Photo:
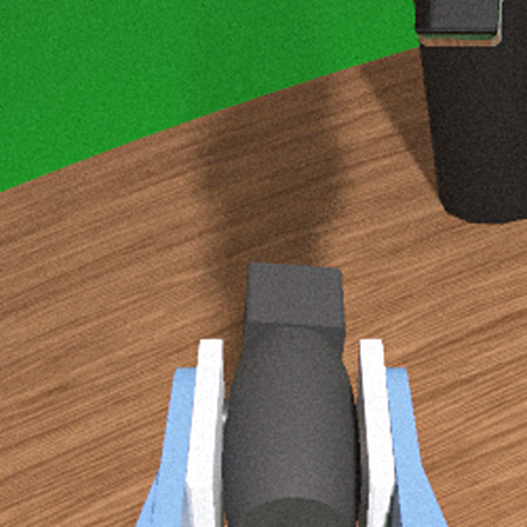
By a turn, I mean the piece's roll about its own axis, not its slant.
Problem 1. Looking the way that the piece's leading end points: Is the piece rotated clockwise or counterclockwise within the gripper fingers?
clockwise
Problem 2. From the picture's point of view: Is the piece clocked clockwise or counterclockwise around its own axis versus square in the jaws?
clockwise
